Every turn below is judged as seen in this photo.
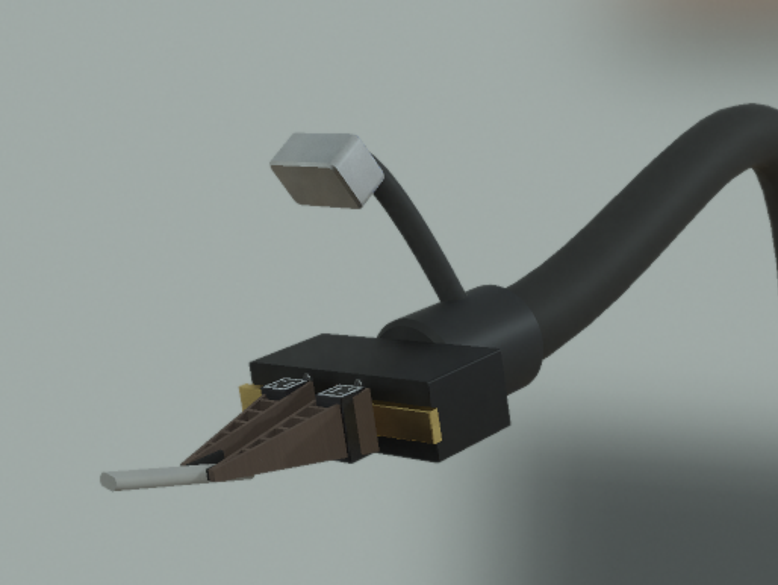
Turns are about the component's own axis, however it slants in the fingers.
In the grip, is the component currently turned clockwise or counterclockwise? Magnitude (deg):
Clockwise, 12 deg
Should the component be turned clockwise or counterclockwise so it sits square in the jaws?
Counterclockwise
